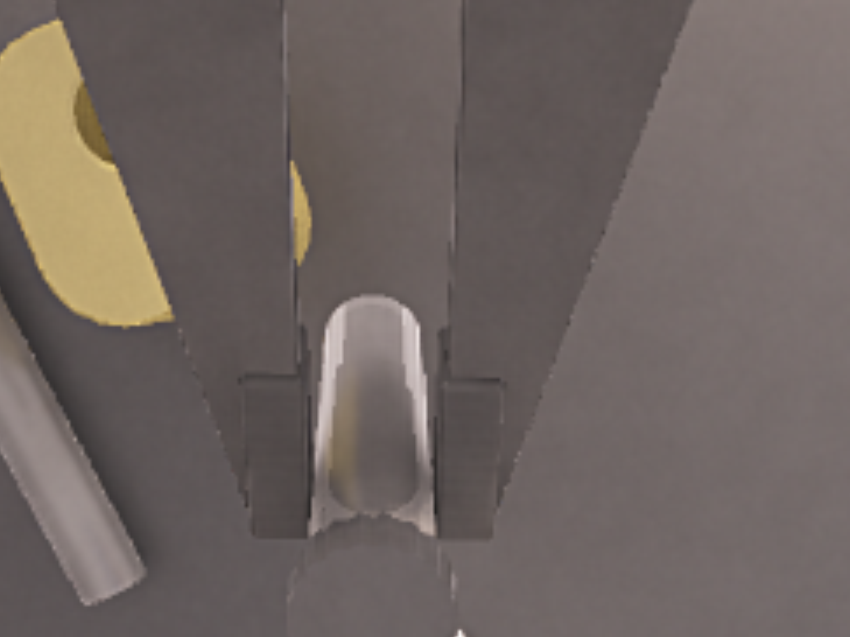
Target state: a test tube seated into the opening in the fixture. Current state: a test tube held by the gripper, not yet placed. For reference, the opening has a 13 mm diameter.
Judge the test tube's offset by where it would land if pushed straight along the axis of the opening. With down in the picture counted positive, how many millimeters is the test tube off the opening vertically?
27.1 mm
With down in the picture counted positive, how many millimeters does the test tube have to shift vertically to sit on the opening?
-27.1 mm
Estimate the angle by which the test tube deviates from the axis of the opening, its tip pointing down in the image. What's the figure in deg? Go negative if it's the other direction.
-17
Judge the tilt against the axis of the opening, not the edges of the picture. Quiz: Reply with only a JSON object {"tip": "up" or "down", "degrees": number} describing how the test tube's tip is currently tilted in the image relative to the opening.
{"tip": "up", "degrees": 17}
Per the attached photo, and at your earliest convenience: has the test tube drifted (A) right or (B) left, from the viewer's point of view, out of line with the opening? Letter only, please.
A
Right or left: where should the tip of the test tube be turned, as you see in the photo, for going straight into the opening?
right
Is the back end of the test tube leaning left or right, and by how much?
Right, 3°
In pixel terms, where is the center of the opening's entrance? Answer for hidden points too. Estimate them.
x=124, y=112
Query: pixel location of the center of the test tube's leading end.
x=373, y=340
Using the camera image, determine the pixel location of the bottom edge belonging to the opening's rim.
x=127, y=167
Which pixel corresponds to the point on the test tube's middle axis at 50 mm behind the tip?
x=372, y=520
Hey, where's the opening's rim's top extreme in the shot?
x=121, y=57
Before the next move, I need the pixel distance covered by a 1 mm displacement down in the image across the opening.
8.5
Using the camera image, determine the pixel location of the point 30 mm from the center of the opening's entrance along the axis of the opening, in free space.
x=65, y=87
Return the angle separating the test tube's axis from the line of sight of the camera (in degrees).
19°
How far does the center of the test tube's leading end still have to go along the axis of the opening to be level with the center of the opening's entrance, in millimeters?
Unclear when looking along the axis: probably 17 to 41 mm. A side view would settle it.
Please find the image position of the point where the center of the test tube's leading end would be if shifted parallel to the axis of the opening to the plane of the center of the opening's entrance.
x=383, y=333
